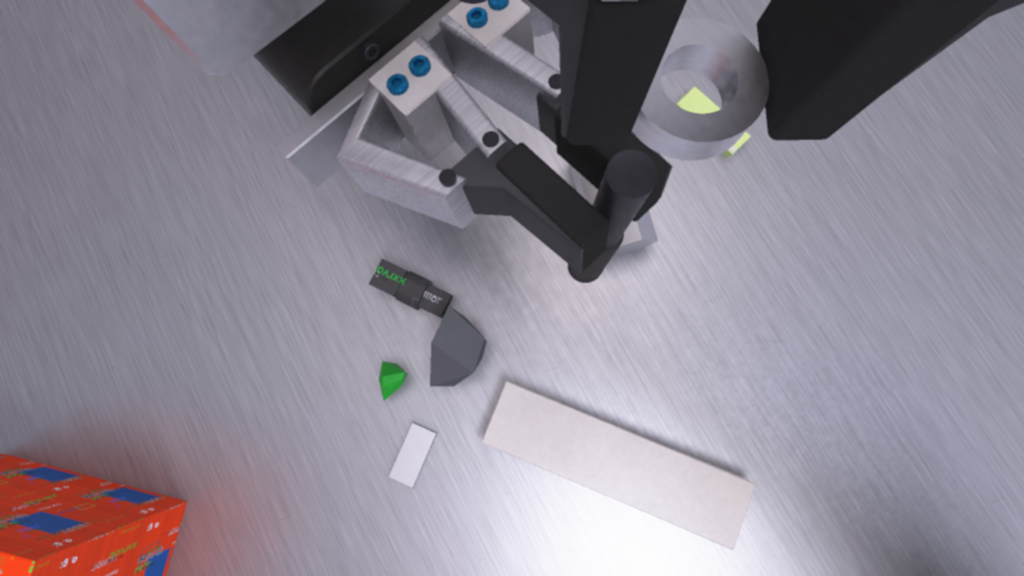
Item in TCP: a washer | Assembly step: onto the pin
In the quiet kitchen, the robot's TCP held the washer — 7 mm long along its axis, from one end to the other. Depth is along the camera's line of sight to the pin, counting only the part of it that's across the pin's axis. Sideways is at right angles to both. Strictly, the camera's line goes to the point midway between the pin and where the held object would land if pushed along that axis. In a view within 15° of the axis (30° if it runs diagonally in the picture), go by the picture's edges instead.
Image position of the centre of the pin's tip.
(631, 173)
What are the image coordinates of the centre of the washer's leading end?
(685, 101)
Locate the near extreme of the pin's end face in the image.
(620, 195)
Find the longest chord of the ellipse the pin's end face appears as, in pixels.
52
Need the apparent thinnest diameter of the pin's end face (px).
48
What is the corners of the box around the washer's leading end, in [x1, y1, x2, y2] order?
[621, 45, 750, 161]
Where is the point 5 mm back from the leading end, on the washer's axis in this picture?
(696, 84)
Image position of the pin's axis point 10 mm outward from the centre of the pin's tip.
(642, 154)
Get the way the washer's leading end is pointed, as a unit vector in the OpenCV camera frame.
[-0.01, 0.21, 0.98]
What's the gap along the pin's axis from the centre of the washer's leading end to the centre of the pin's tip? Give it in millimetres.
26 mm
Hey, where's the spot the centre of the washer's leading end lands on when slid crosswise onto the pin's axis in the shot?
(662, 113)
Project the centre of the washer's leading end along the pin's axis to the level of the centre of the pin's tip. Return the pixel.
(649, 164)
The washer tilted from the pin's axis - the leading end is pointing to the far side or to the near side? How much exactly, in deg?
3° to the near side
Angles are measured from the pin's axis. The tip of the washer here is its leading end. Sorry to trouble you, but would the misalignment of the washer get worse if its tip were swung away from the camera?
No
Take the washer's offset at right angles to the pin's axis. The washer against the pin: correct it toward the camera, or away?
toward the camera
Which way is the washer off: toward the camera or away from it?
Away from the camera, 4 mm.
